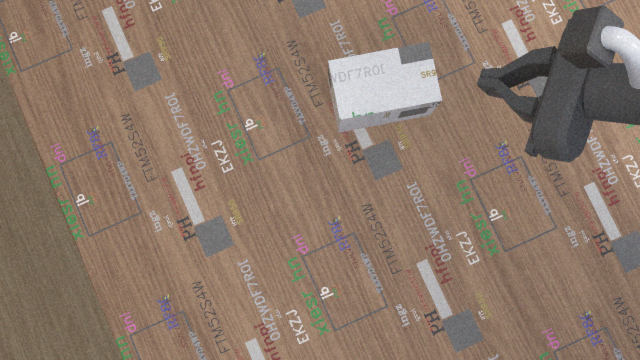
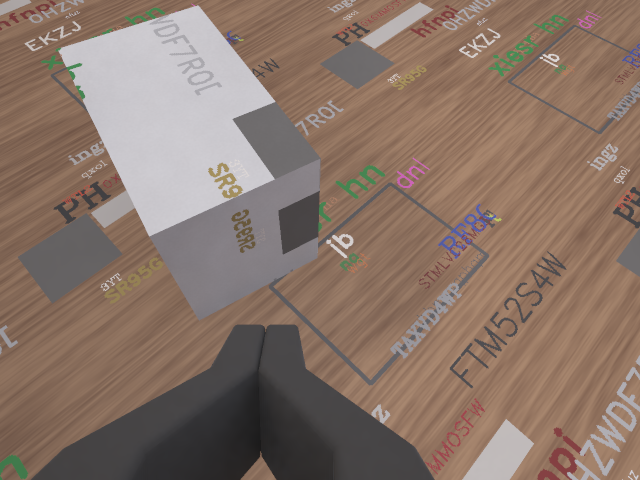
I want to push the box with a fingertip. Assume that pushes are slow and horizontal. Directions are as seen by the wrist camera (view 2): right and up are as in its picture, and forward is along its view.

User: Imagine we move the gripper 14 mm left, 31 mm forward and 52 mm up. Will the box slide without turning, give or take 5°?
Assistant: No.

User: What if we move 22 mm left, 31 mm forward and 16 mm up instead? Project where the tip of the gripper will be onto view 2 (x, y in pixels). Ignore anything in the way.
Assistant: (208, 284)

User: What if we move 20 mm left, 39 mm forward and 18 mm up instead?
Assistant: (220, 276)

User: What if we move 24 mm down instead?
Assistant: (266, 468)

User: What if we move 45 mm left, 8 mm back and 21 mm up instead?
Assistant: (54, 281)
